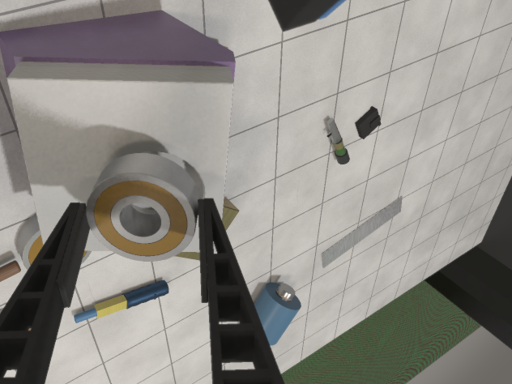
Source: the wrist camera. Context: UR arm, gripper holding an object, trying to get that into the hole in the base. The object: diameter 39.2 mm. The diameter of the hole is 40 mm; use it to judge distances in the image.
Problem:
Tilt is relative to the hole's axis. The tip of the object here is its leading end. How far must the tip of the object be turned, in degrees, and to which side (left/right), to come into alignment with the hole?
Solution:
7 degrees, left
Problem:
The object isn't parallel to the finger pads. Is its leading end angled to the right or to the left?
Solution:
Right
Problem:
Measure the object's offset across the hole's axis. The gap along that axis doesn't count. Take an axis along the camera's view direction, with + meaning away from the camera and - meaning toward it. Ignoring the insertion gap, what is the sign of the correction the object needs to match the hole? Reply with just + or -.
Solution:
+
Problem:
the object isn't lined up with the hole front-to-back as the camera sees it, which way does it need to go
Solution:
back, away from the camera
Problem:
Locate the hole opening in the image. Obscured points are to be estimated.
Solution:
(154, 193)
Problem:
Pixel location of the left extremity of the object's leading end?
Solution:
(96, 189)
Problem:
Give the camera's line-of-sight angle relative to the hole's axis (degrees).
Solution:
38°
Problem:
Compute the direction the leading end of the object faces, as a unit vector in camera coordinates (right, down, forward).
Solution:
[0.11, -0.53, 0.84]
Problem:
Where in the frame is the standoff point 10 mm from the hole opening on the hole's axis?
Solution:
(153, 209)
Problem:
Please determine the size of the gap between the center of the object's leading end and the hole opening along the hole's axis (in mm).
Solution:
13.4 mm
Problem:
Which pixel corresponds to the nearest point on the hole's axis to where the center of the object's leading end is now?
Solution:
(152, 215)
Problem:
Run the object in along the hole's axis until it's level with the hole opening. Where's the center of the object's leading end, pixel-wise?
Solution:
(150, 177)
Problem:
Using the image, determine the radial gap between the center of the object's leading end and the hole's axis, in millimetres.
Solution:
8.3 mm
